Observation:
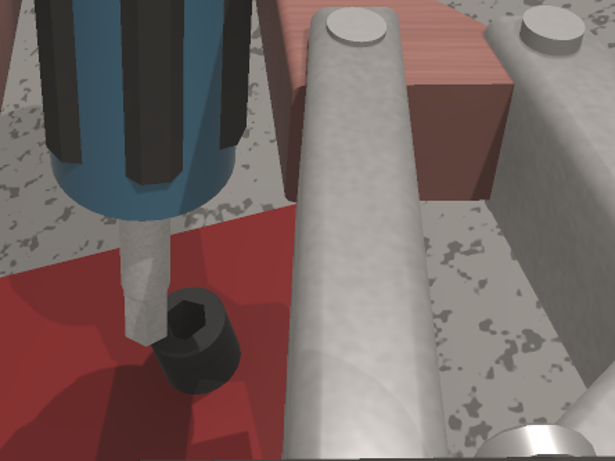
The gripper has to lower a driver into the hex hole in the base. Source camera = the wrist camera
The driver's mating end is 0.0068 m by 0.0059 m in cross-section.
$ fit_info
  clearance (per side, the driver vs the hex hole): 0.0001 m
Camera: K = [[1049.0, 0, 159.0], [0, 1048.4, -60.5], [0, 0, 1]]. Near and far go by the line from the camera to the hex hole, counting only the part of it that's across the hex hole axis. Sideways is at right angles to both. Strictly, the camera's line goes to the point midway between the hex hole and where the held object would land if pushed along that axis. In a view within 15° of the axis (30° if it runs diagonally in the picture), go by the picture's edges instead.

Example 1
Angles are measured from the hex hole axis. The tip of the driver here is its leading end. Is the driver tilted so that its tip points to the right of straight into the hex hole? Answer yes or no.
no
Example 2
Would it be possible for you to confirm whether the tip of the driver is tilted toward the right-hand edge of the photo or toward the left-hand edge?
It is tilted toward the left-hand edge.
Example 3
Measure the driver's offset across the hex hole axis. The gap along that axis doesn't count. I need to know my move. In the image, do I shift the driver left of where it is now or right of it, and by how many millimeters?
Right of it, 5.5 mm
